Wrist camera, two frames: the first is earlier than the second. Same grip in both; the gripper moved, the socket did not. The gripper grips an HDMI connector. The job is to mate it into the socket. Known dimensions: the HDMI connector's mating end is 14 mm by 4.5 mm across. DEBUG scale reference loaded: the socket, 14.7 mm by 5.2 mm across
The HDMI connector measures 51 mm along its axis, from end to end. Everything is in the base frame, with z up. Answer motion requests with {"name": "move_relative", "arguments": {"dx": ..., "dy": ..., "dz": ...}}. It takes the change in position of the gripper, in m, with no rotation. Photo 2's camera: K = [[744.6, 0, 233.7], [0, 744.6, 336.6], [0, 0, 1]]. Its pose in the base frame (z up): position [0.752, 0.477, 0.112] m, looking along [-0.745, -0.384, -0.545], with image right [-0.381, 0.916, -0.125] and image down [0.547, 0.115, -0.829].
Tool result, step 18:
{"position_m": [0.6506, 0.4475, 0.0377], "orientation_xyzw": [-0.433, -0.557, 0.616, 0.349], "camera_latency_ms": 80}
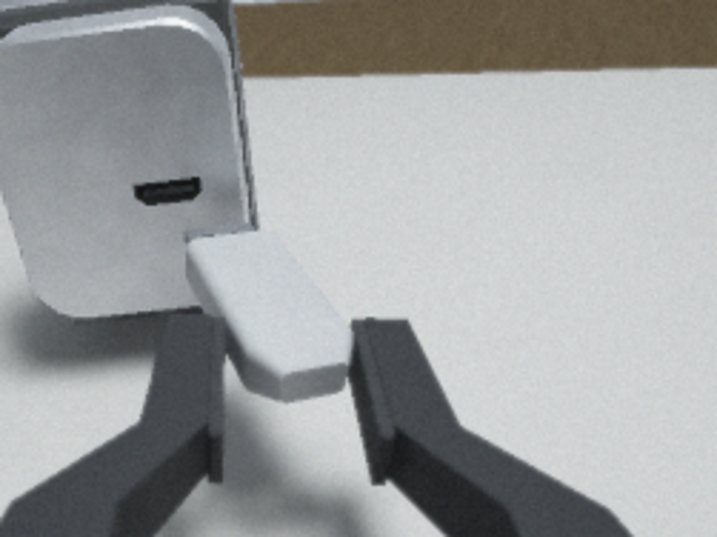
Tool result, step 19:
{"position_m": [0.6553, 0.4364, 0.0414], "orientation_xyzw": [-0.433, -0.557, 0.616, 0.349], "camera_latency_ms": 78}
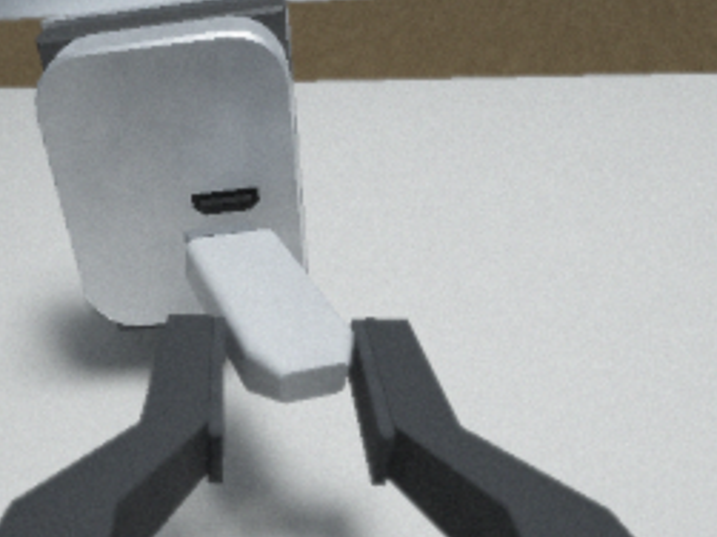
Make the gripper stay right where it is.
{"name": "move_relative", "arguments": {"dx": 0.0000, "dy": 0.0000, "dz": 0.0000}}
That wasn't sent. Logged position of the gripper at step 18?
[0.6506, 0.4475, 0.0377]
